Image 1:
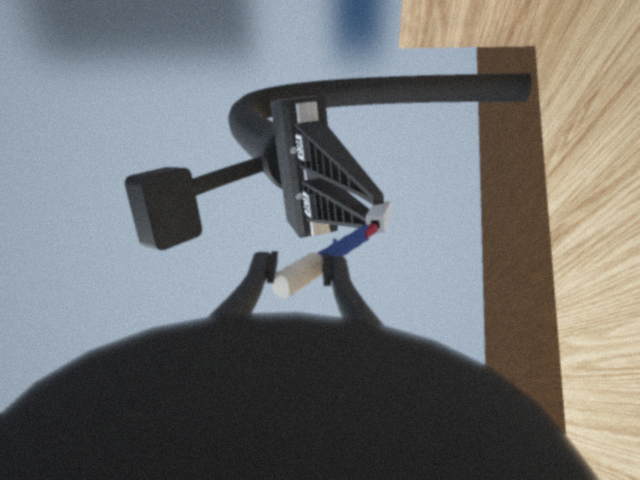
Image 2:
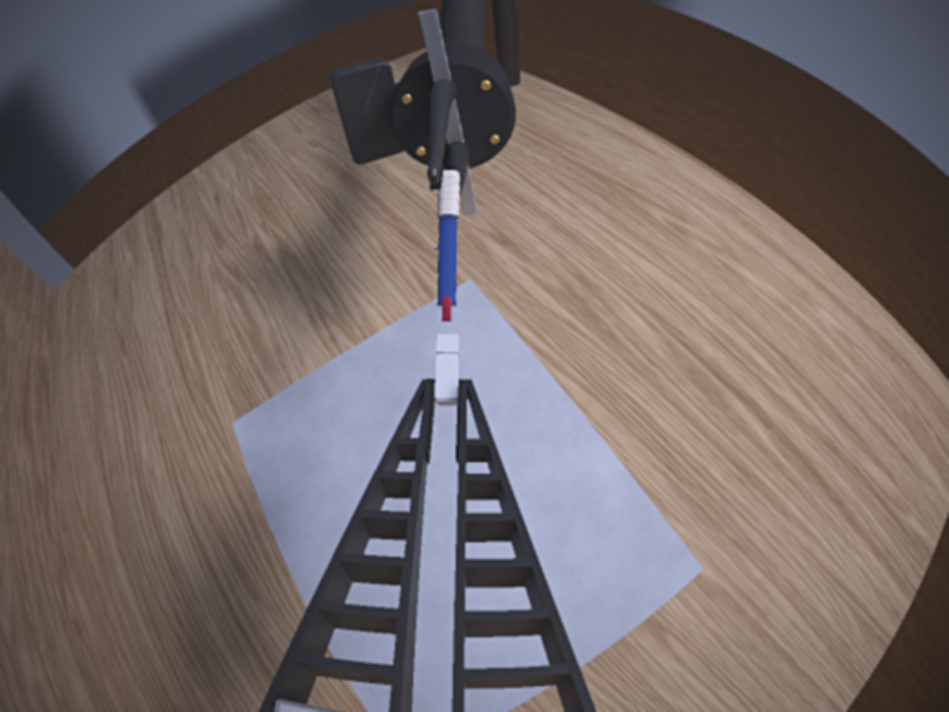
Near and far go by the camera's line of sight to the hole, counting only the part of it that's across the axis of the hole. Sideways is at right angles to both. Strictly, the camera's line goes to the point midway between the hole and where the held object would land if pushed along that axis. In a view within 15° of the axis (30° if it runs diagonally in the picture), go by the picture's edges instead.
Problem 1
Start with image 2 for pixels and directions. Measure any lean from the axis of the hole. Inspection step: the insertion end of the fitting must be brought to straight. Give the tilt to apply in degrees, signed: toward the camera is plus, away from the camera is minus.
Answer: 20°

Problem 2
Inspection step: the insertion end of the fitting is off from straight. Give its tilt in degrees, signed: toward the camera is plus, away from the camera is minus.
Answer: -20°

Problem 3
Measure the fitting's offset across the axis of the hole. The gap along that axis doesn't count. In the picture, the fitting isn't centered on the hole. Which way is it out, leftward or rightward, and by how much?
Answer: Leftward, 0.9 mm

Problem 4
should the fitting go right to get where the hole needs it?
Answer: yes

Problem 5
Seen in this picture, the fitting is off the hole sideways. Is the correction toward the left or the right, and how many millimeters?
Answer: Toward the right, 0.9 mm

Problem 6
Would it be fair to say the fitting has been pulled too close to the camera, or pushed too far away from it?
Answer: pushed

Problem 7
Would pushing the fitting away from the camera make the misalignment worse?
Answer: Yes
